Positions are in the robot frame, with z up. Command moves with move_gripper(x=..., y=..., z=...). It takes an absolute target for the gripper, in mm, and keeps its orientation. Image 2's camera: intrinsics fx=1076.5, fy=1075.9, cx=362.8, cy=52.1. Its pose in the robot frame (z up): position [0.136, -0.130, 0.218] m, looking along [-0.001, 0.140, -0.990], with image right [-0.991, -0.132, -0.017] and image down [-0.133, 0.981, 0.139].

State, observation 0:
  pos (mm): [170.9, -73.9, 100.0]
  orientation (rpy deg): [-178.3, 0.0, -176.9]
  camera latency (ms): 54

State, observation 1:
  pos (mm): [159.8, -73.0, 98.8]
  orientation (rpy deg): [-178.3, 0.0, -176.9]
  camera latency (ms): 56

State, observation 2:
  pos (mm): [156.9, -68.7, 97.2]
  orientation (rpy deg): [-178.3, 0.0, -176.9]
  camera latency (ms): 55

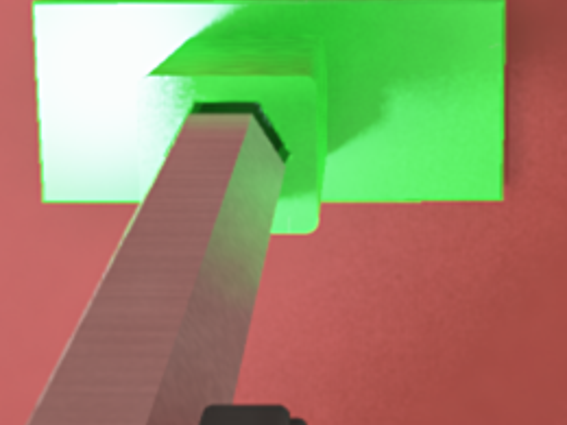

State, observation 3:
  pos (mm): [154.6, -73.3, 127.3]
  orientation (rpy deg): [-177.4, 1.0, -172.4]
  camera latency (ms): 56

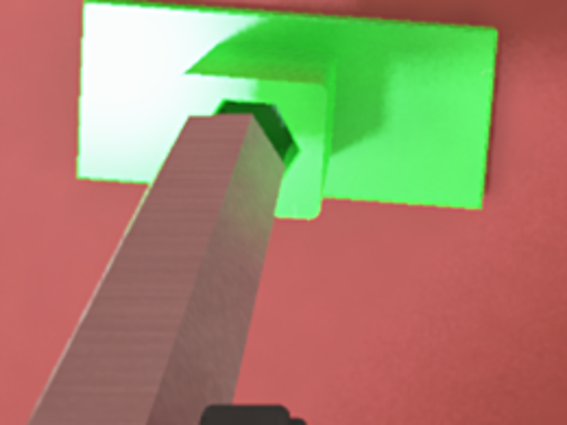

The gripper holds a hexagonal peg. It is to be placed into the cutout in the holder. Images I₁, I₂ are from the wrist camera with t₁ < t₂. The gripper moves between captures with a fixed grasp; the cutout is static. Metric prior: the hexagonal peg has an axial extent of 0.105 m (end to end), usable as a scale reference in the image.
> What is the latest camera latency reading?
56 ms
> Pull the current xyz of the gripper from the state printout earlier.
[154.6, -73.3, 127.3]
